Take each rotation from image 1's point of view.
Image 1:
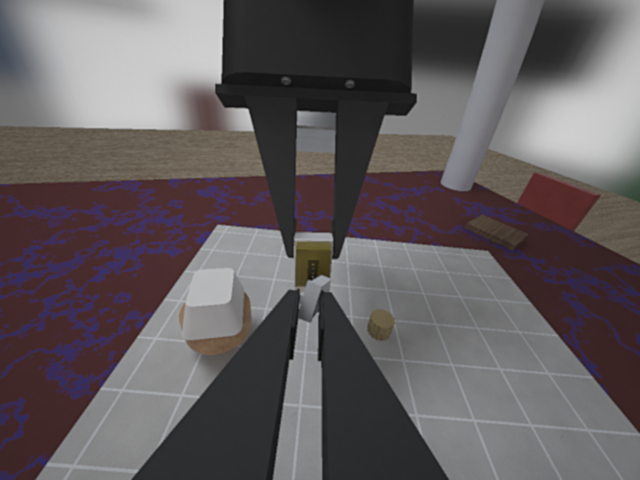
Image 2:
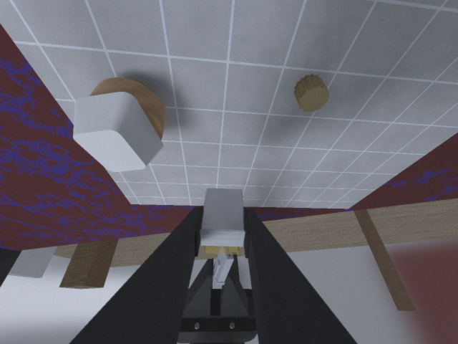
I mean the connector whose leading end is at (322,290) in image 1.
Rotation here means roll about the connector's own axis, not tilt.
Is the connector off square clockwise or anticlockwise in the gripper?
clockwise

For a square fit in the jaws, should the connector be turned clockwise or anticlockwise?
anticlockwise
